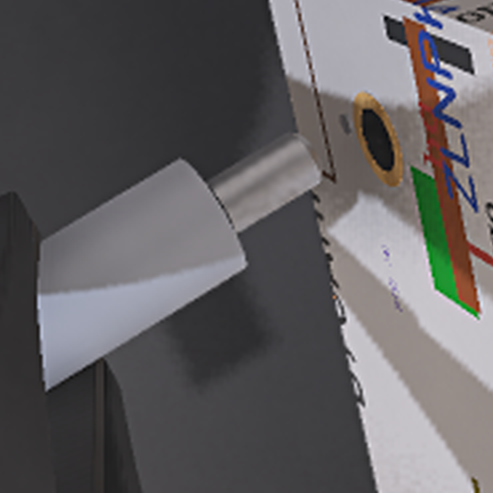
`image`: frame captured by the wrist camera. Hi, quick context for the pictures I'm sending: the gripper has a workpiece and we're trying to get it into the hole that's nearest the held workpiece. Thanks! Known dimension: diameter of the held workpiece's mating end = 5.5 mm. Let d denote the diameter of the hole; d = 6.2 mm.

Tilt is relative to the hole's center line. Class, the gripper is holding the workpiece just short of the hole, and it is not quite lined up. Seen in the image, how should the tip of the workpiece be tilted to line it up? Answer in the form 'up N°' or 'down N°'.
down 11°
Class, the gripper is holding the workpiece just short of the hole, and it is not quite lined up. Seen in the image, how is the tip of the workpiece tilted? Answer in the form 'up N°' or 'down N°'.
up 11°
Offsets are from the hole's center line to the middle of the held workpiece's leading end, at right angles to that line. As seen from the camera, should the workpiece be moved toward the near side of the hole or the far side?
near
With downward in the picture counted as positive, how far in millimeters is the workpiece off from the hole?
-0.9 mm
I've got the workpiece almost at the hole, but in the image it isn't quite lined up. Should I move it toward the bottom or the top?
bottom
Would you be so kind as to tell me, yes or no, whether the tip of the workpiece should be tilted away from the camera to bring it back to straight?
Yes
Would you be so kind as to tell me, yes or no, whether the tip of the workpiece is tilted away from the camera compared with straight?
No
